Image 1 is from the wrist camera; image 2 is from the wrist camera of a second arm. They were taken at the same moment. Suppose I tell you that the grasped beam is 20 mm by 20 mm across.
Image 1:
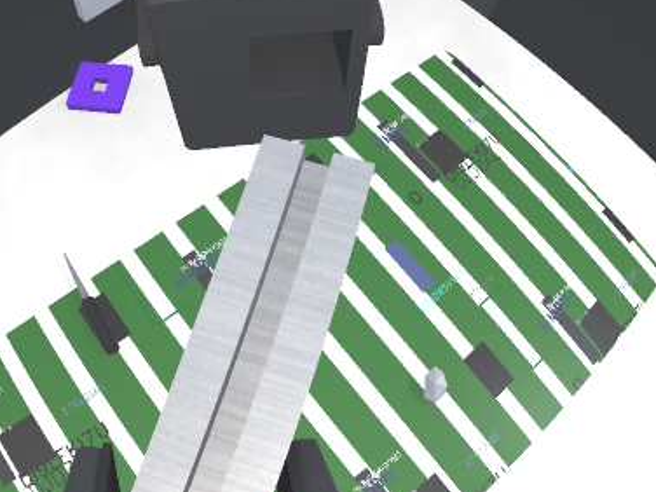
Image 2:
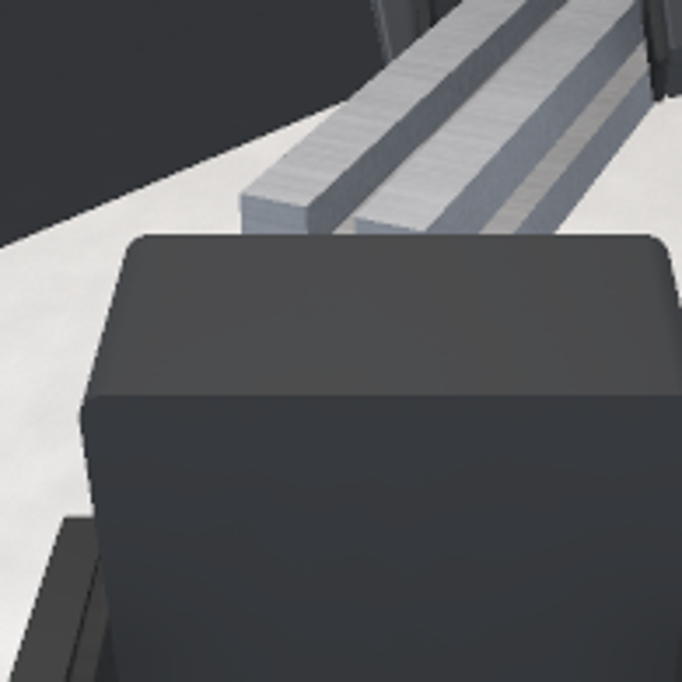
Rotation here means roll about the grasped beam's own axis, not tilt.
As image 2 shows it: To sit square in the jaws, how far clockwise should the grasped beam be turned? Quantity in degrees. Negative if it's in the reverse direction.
-9.5

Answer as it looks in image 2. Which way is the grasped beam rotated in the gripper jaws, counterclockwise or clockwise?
clockwise
